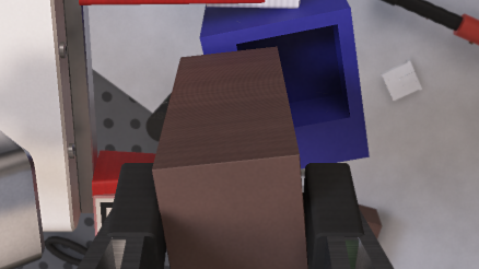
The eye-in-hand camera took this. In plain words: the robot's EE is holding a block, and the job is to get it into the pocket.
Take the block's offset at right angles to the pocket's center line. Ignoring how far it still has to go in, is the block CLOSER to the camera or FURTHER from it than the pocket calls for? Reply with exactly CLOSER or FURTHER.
FURTHER

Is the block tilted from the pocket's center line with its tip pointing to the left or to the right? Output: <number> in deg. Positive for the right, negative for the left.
-0.8

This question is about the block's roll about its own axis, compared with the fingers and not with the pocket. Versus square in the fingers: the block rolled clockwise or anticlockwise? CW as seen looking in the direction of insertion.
anticlockwise

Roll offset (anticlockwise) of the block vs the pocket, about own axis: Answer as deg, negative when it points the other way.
-5.2

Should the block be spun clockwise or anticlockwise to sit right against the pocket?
anticlockwise

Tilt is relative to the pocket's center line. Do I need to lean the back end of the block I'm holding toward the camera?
No.

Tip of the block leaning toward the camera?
No
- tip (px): (234, 97)
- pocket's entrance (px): (294, 81)
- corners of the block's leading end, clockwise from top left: (180, 57), (277, 46), (284, 135), (194, 145)
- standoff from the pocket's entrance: 3 mm
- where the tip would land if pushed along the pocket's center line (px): (234, 93)
